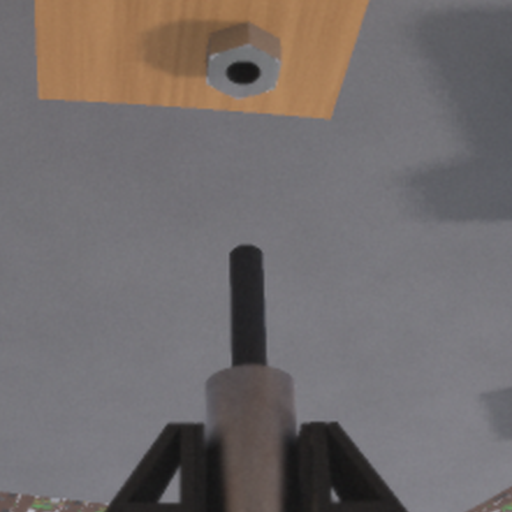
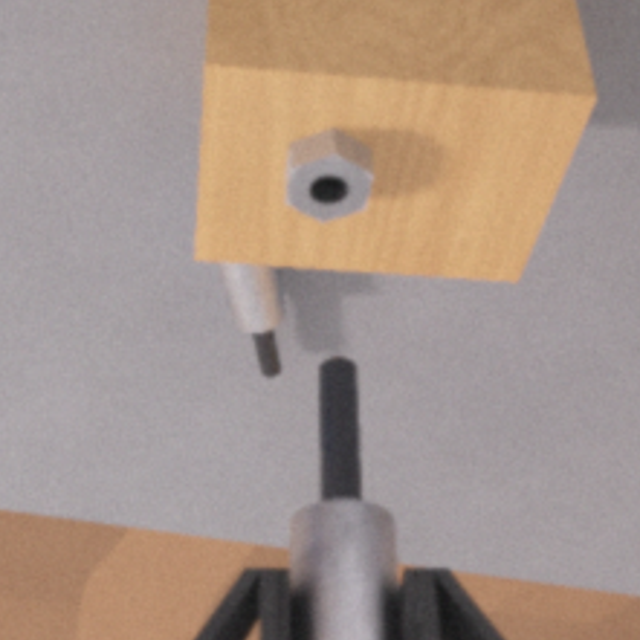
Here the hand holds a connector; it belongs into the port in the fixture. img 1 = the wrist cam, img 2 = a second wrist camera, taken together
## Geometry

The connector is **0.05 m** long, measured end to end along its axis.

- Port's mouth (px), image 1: [243, 72]
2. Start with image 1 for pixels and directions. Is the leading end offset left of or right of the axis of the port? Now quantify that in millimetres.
Left, 0.3 mm
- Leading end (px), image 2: [337, 364]
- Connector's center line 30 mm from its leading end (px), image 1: [252, 488]
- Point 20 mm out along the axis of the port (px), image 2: [333, 326]
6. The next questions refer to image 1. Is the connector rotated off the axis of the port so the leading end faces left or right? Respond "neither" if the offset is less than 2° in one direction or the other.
neither
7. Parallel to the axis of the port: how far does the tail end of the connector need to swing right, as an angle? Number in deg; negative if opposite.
0
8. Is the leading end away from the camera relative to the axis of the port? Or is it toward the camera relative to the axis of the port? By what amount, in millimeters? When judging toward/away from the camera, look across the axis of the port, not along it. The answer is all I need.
Away, 2.5 mm
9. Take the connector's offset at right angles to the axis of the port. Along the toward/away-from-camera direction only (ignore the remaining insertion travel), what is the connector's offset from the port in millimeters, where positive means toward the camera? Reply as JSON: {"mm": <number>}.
{"mm": -2.5}
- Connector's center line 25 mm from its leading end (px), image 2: [344, 594]
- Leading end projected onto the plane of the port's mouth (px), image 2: [330, 173]
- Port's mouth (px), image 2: [328, 189]
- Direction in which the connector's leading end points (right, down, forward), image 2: [0.00, -0.86, 0.51]
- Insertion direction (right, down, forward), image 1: [0.00, -0.88, 0.48]
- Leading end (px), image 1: [246, 250]
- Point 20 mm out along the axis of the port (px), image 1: [246, 191]
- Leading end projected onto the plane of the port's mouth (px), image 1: [241, 85]
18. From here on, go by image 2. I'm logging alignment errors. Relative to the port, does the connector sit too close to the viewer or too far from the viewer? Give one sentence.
It sits too close to the viewer.
